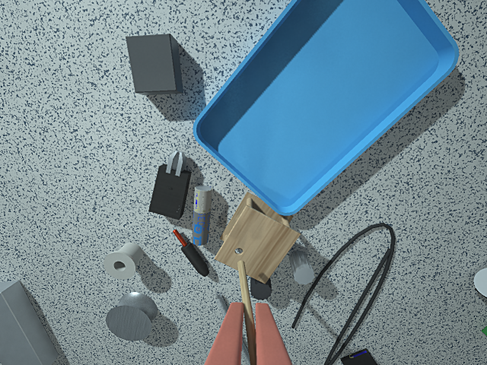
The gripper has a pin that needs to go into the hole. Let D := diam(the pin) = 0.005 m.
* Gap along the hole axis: 11.5 mm
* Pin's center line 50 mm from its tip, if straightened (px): [235, 330]
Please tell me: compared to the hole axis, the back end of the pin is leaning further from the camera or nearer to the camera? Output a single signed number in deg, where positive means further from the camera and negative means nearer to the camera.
8.7
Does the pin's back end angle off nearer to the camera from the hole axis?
No
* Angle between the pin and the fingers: 24.9 degrees
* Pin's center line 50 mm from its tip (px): [252, 341]
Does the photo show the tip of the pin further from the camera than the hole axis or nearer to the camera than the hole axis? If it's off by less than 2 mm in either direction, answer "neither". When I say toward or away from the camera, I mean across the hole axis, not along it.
neither
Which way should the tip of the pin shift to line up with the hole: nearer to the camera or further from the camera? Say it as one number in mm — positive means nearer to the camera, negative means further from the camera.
1.2
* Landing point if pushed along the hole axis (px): [241, 253]
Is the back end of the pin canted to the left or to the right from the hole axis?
Right
